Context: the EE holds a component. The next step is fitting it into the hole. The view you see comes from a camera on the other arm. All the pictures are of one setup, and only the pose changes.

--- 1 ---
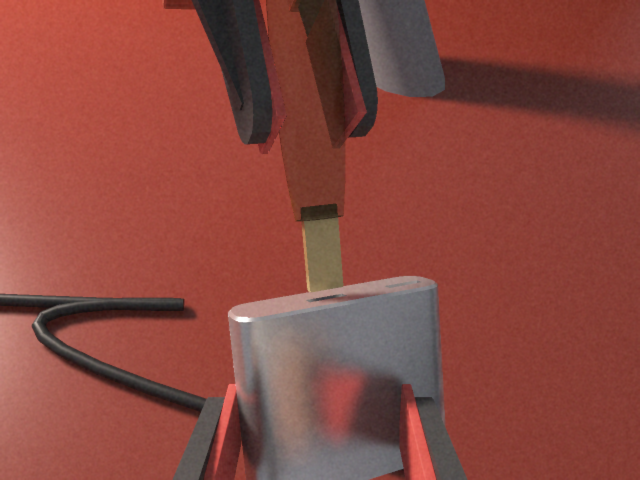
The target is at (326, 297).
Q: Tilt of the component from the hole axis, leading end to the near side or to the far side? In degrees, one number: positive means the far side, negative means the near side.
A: 0
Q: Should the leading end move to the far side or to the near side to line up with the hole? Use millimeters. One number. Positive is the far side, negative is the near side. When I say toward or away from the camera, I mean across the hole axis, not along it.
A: 0
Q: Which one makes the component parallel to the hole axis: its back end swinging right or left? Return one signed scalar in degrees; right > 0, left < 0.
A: 0
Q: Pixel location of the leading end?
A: (325, 289)
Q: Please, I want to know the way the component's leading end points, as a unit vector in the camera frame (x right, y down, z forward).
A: [0.08, 0.99, 0.14]

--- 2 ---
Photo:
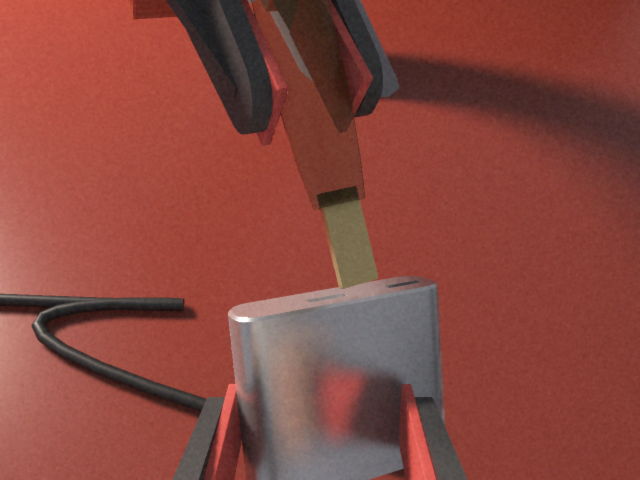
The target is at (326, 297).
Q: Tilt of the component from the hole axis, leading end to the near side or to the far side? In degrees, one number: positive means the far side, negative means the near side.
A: -6
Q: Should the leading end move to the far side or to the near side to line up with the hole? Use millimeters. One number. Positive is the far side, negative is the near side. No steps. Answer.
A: 16
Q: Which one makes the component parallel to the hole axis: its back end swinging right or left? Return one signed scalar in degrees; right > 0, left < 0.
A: 9
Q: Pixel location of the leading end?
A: (359, 283)
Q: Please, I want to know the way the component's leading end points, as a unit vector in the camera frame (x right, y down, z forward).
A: [0.24, 0.97, 0.02]

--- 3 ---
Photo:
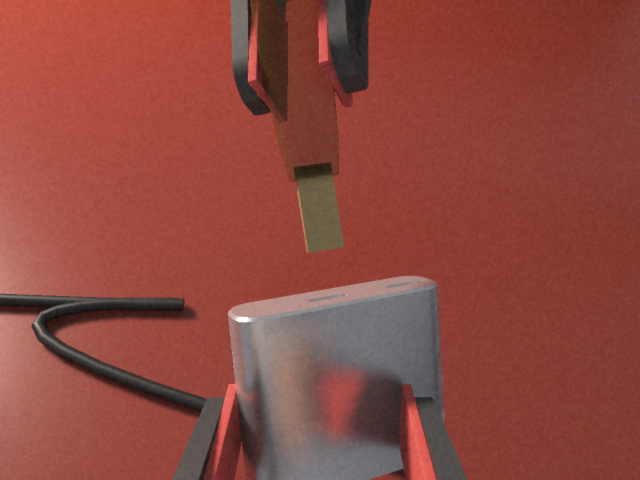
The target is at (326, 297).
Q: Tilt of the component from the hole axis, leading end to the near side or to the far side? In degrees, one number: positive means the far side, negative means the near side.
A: -7
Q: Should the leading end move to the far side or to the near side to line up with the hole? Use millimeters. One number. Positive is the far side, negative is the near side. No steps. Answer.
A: 2
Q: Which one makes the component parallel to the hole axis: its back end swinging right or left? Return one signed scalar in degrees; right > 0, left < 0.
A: 4
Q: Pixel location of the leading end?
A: (325, 250)
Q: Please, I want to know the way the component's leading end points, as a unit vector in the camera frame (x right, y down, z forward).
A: [0.16, 0.99, 0.01]

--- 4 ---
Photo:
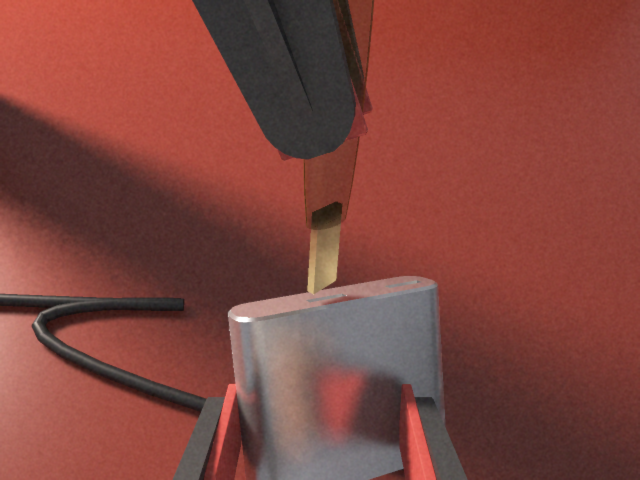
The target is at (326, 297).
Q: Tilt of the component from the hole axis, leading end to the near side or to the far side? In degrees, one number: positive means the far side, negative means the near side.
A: 19
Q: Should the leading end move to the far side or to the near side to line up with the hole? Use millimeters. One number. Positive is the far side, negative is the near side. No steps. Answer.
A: 2
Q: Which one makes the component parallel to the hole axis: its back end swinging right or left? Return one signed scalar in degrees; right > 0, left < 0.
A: -8
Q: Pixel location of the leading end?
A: (322, 286)
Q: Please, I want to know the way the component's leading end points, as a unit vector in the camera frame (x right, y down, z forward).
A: [-0.06, 0.89, 0.46]

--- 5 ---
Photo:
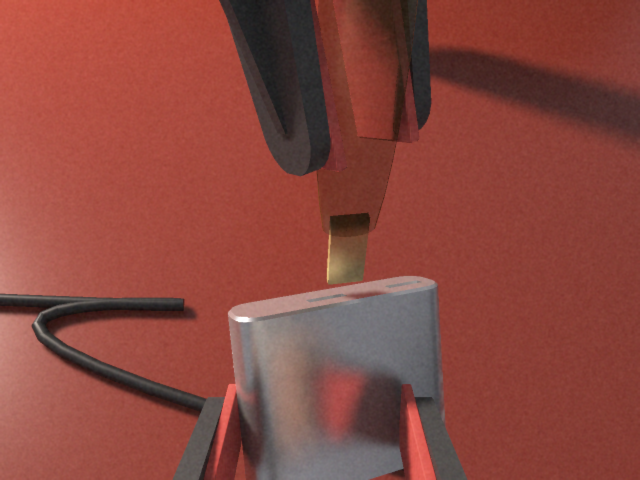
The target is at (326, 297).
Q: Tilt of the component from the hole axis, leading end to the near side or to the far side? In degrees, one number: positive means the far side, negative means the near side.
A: 34
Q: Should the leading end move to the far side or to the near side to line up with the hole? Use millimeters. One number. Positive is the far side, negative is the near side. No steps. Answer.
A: -2
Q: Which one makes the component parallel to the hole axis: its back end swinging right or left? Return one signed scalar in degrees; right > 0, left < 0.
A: -6
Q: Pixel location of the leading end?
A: (344, 280)
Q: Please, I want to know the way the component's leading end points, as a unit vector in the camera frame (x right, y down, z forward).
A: [-0.03, 0.74, 0.67]

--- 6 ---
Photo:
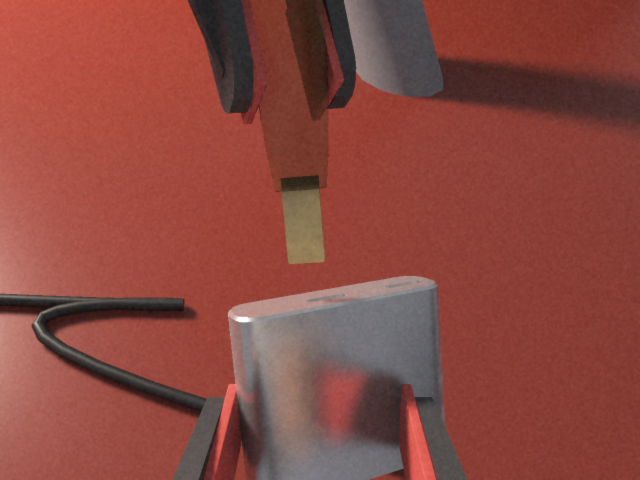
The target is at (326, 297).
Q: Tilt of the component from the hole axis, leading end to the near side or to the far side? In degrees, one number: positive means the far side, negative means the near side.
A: 0
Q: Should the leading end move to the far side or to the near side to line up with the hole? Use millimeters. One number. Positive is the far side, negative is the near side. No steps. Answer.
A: 2
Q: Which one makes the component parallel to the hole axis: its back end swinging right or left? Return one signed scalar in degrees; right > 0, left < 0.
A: 0
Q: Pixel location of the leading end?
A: (307, 262)
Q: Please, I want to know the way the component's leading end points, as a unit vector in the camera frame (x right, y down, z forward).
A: [0.08, 0.99, 0.14]

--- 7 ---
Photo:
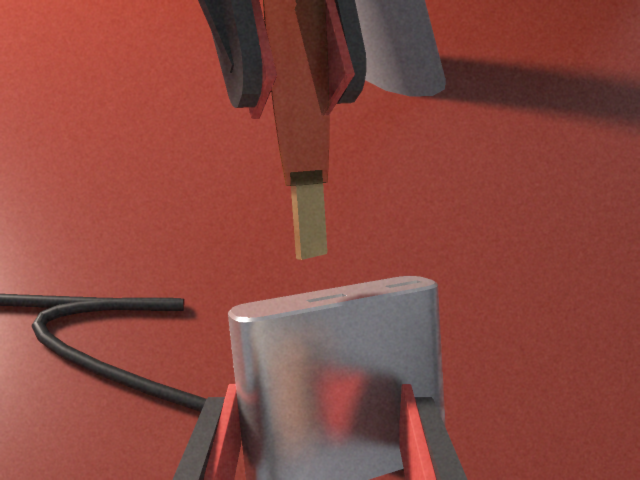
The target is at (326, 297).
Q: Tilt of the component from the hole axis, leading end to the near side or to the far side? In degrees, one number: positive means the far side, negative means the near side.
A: 0
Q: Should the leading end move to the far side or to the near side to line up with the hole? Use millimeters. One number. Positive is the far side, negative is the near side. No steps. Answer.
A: 1
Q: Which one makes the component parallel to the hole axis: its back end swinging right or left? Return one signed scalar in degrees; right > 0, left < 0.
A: -1
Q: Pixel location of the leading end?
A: (312, 256)
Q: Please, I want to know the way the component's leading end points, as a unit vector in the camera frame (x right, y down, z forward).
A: [0.06, 0.99, 0.14]

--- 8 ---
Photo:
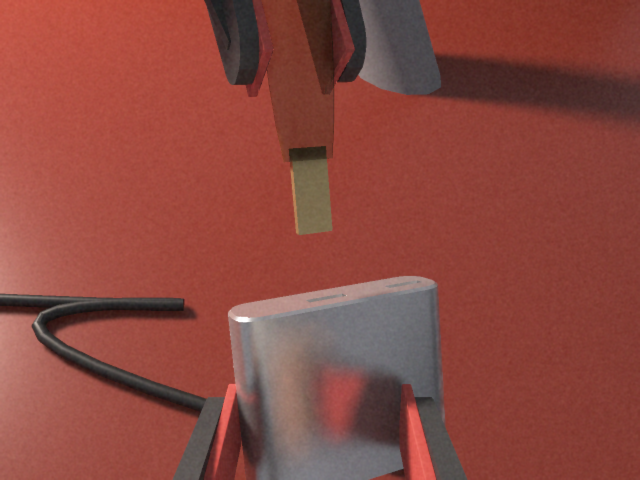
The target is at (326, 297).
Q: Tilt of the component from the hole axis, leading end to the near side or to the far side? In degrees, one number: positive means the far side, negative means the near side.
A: 0
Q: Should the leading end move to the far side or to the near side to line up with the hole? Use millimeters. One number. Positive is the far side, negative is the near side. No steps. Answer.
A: -1
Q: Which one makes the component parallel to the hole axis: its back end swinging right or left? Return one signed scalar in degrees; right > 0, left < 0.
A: 0
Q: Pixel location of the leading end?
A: (314, 232)
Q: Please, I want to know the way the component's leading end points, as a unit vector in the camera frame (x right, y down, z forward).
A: [0.08, 0.99, 0.14]
